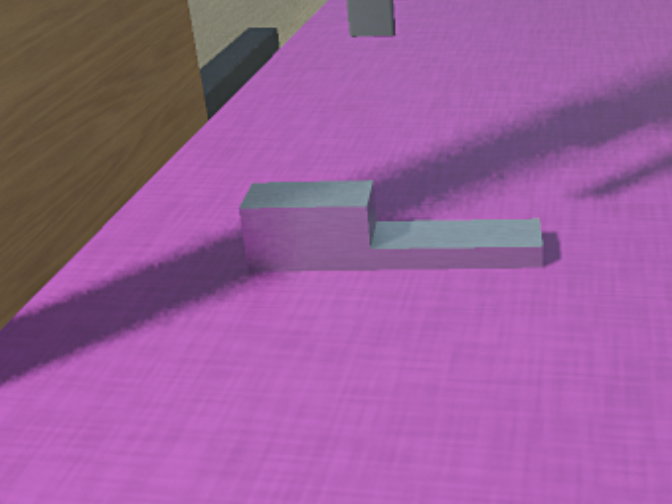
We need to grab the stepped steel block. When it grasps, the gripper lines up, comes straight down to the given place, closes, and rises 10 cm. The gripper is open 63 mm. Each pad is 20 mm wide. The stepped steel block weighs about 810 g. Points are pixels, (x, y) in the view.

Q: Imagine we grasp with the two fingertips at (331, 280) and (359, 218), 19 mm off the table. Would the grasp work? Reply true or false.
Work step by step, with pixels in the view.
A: Way in: a finger hits the stepped steel block at (339, 187).
Answer: false
